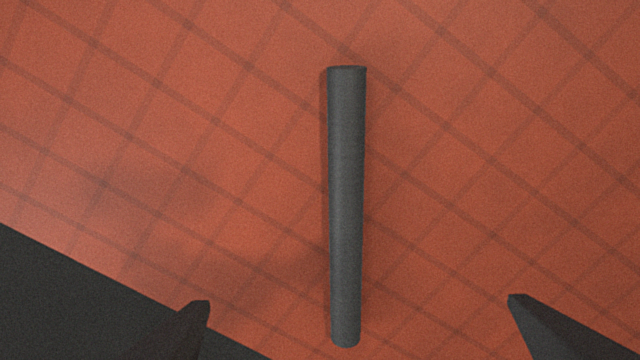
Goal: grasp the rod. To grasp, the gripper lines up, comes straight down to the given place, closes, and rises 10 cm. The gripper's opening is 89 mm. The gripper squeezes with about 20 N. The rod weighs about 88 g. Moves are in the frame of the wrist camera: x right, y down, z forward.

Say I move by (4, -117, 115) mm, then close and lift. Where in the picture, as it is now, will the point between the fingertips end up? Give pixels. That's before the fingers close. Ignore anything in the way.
(346, 44)

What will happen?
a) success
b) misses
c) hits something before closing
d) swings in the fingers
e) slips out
b

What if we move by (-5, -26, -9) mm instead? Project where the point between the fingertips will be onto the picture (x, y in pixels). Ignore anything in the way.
(344, 217)

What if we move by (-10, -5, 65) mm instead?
(324, 246)

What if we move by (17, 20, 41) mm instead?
(389, 320)
